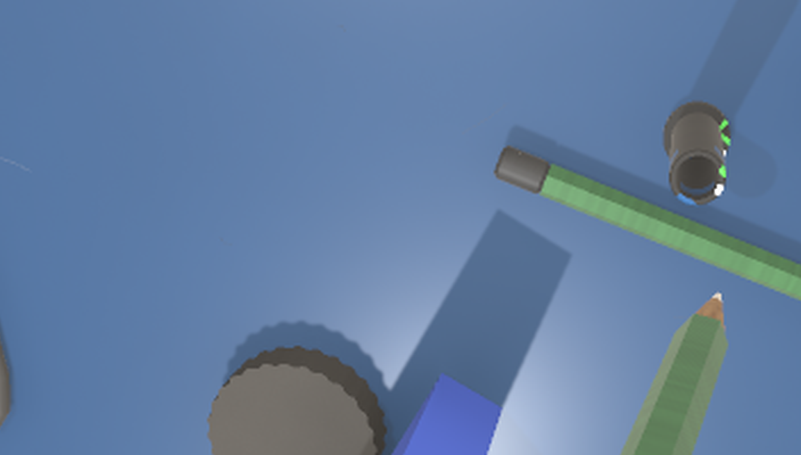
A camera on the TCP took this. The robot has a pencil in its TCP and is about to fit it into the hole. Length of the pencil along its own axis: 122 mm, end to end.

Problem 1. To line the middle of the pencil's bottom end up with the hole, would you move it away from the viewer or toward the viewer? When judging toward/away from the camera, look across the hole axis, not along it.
toward
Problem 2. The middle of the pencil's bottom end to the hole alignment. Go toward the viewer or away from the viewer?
toward
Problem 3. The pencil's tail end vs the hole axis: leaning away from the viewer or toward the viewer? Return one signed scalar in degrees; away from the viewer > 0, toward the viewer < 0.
-1
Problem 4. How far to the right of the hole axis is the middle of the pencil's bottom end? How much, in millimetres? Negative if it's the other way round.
2.9
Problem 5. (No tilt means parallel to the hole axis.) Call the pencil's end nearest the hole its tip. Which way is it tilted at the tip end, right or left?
right
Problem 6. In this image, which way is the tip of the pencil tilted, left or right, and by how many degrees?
Right, 9 degrees
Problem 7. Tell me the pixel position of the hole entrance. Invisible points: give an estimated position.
(697, 178)
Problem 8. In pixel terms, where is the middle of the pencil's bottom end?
(718, 295)
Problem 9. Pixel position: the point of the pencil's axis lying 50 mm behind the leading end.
(668, 424)
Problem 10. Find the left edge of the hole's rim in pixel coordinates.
(675, 179)
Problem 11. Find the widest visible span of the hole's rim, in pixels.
45 px
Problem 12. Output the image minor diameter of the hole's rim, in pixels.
43 px
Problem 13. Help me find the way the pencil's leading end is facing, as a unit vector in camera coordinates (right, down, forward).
[0.26, -0.45, 0.86]
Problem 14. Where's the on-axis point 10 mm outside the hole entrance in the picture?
(697, 191)
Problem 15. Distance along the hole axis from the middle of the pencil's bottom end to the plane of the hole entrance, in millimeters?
Hard to tell from nearly end-on: about 35 to 60 mm. A look from the side would help.
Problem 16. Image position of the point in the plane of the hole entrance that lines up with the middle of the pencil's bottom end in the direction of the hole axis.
(712, 206)
